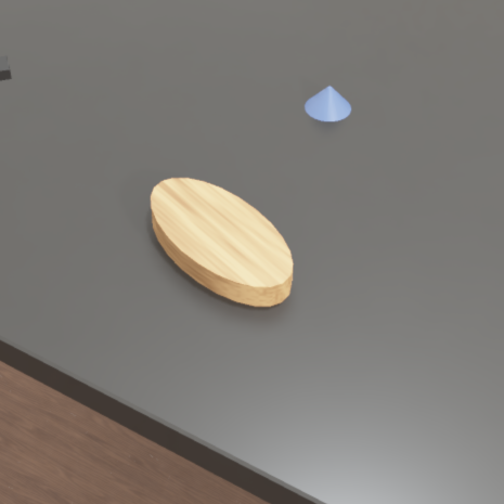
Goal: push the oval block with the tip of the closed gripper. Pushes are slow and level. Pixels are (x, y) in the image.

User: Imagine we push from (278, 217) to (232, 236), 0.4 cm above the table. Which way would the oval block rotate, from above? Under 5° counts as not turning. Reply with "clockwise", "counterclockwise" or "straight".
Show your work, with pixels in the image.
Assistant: In the image, it goes mostly left.
The center of mass is at (219, 238). Projected to the push's height, it's at (219, 244).
The push's line passes through the center of mass.
Pushing left, through the center of mass, slides it with almost no turn.
Answer: straight
